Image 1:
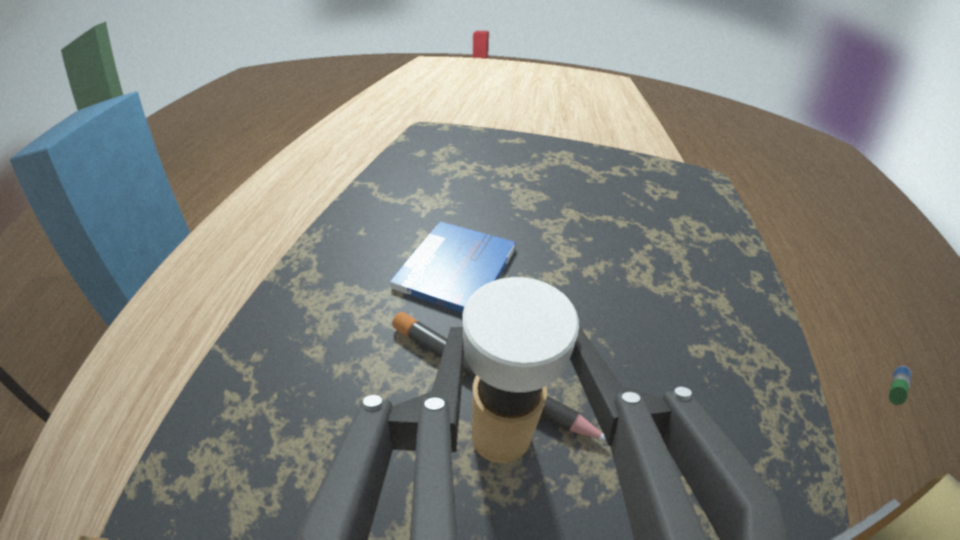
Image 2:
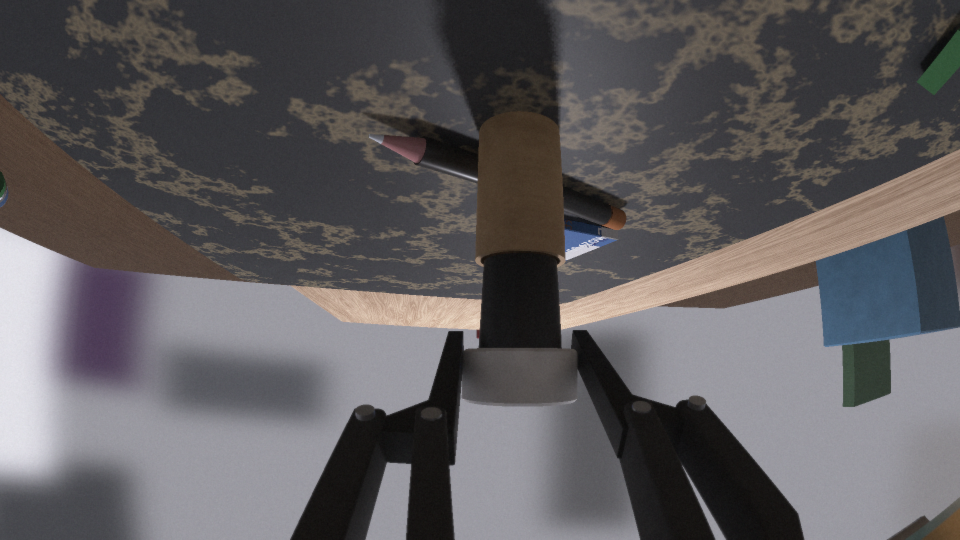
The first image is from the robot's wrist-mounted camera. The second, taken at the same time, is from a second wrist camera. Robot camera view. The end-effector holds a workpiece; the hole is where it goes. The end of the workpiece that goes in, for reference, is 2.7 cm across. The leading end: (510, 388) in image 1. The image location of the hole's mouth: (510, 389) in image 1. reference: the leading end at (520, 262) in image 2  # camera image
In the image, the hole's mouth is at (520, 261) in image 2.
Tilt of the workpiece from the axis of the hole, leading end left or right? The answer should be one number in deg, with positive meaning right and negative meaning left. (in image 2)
0
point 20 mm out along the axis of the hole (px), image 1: (514, 362)
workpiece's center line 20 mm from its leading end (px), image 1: (514, 362)
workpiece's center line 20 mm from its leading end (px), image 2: (520, 320)
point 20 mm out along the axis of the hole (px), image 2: (519, 320)
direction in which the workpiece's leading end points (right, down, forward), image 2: [0.02, -0.97, 0.23]
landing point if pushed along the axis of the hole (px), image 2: (520, 261)
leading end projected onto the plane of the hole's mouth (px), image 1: (510, 388)
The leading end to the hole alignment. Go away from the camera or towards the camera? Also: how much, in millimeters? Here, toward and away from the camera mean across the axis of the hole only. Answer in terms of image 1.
0.1 mm towards
